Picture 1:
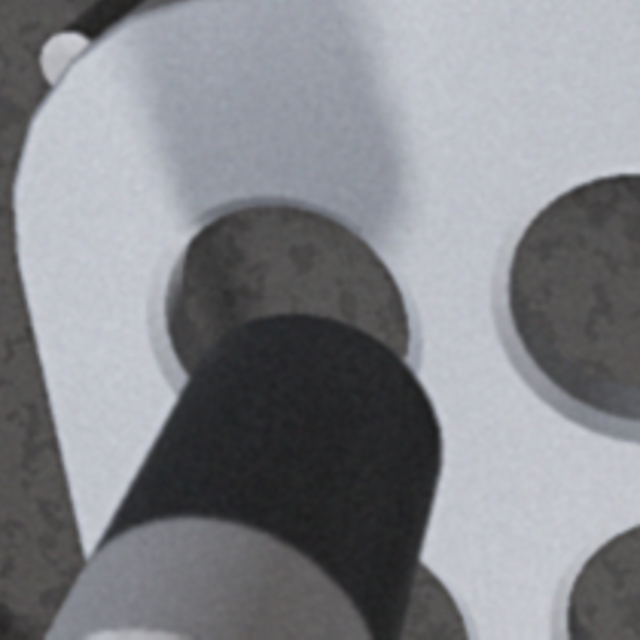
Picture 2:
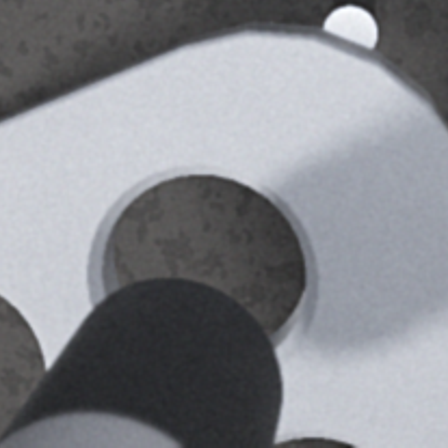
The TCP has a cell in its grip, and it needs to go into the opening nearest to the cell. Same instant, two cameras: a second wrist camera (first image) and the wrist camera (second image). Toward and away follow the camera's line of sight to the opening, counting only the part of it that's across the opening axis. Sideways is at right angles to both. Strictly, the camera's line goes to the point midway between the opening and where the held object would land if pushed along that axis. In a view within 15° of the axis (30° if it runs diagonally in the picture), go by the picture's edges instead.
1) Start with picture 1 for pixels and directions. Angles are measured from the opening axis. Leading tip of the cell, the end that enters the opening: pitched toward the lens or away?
Toward the lens
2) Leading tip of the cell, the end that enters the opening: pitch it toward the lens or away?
Away
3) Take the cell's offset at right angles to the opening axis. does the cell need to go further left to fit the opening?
yes
